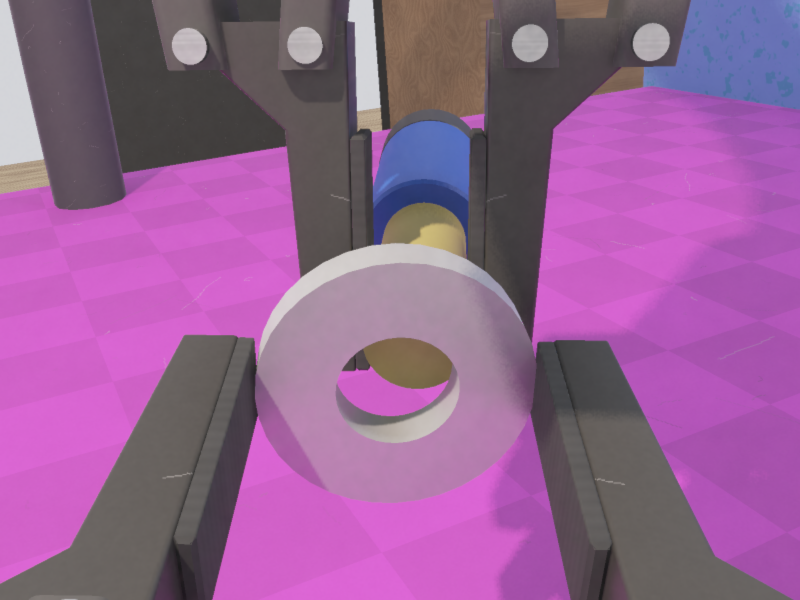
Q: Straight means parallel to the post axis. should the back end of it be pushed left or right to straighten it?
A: left
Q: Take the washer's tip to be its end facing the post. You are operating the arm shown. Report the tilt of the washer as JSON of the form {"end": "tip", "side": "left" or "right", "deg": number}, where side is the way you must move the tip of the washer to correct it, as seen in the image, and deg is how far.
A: {"end": "tip", "side": "right", "deg": 9}
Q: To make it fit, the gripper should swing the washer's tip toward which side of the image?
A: Right
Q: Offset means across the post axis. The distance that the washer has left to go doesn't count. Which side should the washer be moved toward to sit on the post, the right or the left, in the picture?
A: right
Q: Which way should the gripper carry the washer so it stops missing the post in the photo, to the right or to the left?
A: It should carry it to the right.
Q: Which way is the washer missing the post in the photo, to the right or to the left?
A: It's missing it to the left.
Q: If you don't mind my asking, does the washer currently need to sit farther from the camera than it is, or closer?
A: closer
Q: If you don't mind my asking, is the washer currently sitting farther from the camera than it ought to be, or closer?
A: farther
